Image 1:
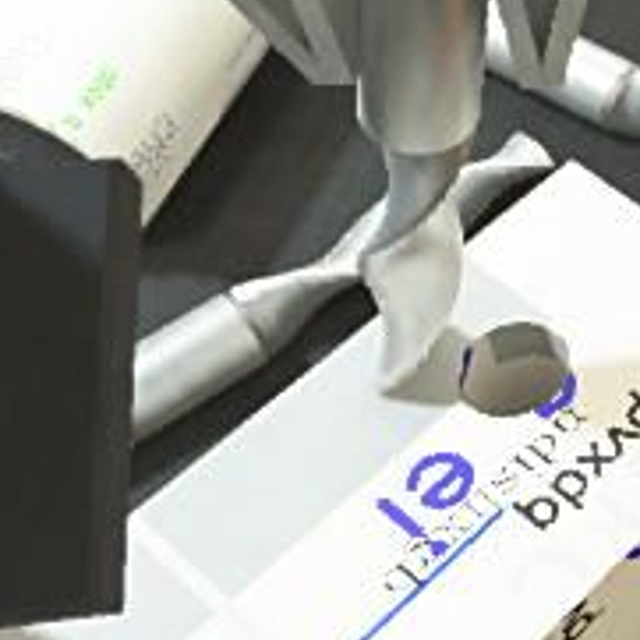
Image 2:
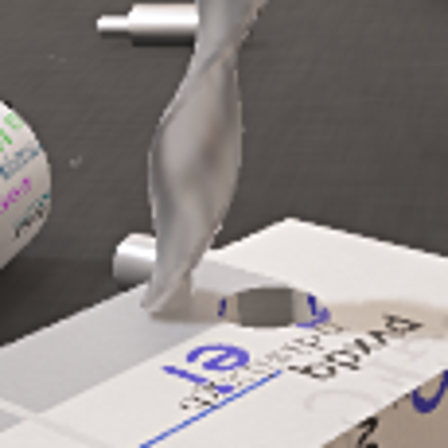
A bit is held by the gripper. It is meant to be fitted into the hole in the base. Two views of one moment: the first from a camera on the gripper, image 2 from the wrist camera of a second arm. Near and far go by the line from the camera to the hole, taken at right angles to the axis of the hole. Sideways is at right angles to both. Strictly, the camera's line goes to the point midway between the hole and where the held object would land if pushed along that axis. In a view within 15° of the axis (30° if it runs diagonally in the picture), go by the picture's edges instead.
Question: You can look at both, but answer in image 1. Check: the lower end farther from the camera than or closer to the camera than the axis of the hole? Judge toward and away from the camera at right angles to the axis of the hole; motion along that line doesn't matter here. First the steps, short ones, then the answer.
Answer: Image 1: lower end at (403, 354), hole at (513, 369)
Image 2: lower end at (167, 297), hole at (269, 306)
Let g be the gap along the axis, d the offset away from image 1's camera, and s the offset to the right in image 1
s ≈ -10.3 mm
In image 1 it looks 5.6 mm out along the axis: 0.56 g + 0.83 d + 0.04 s = 5.6
In image 2 it looks 1.5 mm out along the axis: 0.92 g + 0.36 d + 0.16 s = 1.5
Solving: g = 0.8 mm, d = 6.7 mm
Answer: Farther
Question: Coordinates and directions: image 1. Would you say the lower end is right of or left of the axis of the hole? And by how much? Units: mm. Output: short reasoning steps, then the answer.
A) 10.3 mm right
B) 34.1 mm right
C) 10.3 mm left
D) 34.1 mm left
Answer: Lower end at (403, 354), hole at (513, 369)
Gap along the axis ≈ 0.9 mm
Pushed straight in, it lands at (405, 358)
Its miss has a component of 98.6 px left
Scale that way ≈ 9.61 px/mm
Offset = 98.6 / 9.61 = 10.3 mm
Answer: C
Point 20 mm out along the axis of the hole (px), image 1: (481, 266)
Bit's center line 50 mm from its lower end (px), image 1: (421, 68)
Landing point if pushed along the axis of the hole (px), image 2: (168, 304)
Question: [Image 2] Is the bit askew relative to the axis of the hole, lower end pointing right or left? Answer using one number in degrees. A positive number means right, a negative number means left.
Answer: -14
